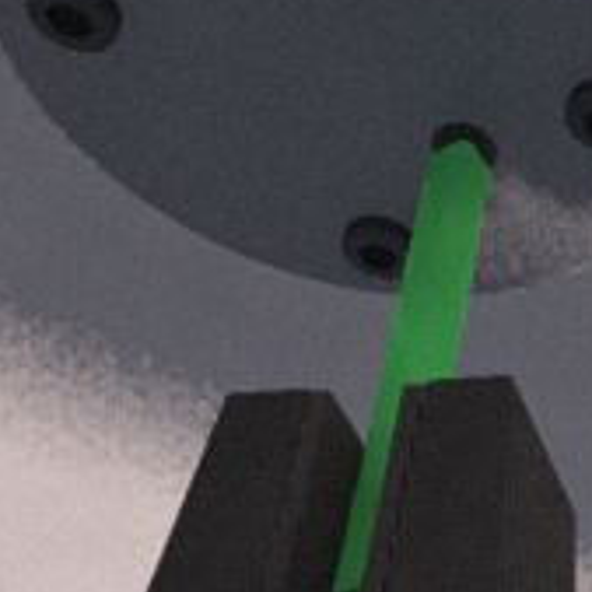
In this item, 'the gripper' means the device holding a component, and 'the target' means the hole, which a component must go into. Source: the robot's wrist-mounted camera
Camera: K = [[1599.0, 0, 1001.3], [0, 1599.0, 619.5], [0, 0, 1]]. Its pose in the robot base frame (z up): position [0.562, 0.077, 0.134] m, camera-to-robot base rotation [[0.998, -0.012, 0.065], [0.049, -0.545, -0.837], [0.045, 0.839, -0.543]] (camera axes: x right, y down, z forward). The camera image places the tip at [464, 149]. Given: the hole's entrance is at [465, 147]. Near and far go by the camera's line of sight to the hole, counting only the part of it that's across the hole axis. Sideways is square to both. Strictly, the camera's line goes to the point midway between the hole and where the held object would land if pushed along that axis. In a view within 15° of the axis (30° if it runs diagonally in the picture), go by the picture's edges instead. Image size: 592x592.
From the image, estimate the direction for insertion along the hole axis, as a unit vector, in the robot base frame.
[0.00, 0.00, -1.00]

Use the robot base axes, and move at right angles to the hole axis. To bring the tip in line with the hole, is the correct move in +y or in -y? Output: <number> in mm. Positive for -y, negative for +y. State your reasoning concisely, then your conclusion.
Move right ≈ 0.0 mm, along [0.93, -0.36, 0.00]
Move away from the camera ≈ 0.0 mm, along [-0.36, -0.93, 0.00]
y: 0.0 × -0.36 + 0.0 × -0.93 = 0.0 mm
Answer: 0.0

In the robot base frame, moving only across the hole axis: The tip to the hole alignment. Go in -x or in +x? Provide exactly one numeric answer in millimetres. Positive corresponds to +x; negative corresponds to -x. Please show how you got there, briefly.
Move right ≈ 0.0 mm, along [0.93, -0.36, 0.00]
Move away from the camera ≈ 0.0 mm, along [-0.36, -0.93, 0.00]
x: 0.0 × 0.93 + 0.0 × -0.36 = 0.0 mm
Answer: 0.0

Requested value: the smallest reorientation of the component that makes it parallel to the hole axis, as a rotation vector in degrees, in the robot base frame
[0, 0, 0]

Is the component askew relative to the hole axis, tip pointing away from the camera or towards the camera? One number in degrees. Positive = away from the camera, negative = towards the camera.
0

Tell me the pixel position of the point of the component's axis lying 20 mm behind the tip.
[423, 350]

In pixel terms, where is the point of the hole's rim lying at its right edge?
[498, 157]

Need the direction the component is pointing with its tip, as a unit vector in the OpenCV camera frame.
[-0.04, -0.84, 0.54]

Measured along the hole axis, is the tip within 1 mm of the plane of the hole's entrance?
Yes

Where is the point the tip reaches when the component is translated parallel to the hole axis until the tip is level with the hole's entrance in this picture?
[464, 147]

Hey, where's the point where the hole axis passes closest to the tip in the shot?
[464, 149]
